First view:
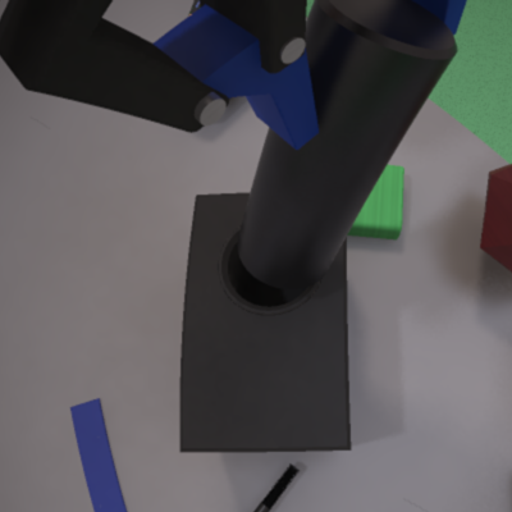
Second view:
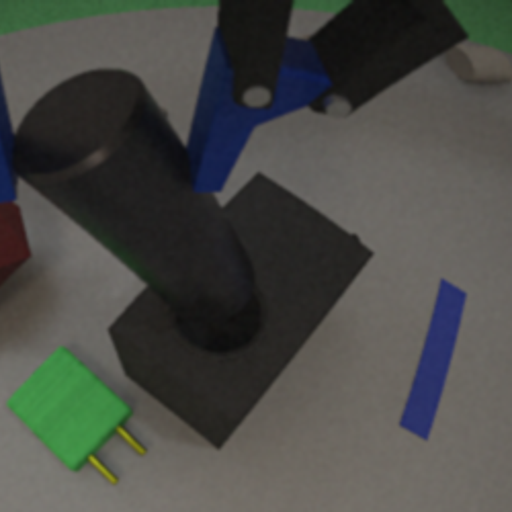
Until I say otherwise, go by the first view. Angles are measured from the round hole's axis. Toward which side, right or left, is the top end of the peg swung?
right
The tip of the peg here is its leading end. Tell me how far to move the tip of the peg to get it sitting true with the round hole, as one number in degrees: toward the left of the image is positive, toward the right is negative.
-19°
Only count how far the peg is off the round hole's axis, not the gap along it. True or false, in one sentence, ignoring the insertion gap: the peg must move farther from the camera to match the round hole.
True, it must move farther from the camera.
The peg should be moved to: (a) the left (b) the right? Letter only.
a
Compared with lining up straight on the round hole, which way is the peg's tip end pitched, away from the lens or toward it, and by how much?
Toward the lens, 10°
